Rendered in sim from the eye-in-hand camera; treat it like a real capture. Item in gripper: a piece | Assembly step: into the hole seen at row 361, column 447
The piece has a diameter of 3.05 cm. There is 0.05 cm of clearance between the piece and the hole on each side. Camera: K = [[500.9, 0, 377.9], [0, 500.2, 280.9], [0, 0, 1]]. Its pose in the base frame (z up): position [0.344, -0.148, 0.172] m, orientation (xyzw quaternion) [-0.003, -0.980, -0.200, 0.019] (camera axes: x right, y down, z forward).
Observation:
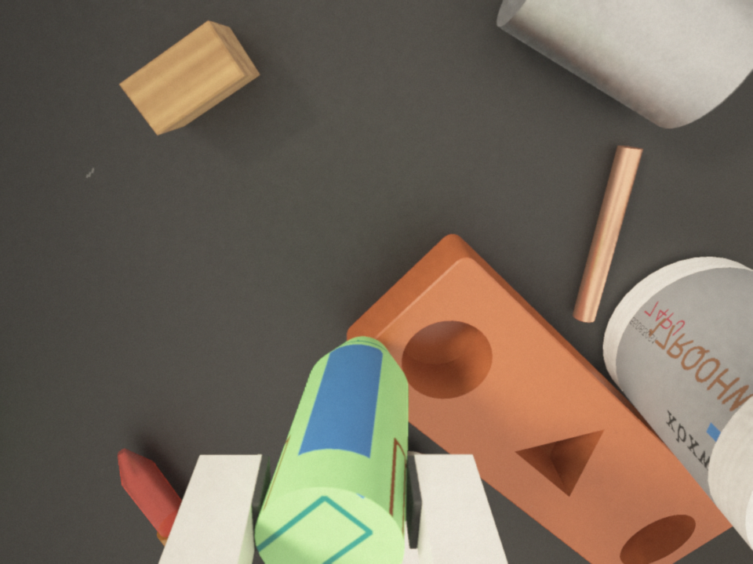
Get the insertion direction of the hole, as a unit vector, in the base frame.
[0.00, 0.00, -1.00]
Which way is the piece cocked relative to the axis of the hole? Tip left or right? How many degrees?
Right, 6°
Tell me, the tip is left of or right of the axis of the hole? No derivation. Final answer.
Left
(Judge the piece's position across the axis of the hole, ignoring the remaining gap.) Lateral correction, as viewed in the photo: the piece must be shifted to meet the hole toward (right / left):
Right
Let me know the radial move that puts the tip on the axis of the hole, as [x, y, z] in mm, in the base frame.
[-28.5, 3.4, 0.0]
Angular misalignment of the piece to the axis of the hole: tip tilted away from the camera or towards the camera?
Away
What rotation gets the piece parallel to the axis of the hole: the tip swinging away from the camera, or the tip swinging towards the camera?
Towards
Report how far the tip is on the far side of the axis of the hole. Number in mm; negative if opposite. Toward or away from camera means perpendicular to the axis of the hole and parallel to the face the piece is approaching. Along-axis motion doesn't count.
-8.0
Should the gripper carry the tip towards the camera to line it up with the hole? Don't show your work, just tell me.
No
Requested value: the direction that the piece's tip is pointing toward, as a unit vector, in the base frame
[-0.11, 0.01, -0.99]
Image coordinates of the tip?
(364, 359)
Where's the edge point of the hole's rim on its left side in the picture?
(401, 368)
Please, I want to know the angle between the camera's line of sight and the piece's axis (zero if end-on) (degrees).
32°
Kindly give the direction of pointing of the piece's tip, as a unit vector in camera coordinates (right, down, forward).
[0.07, -0.38, 0.92]
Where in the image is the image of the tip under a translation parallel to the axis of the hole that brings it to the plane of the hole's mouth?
(364, 354)
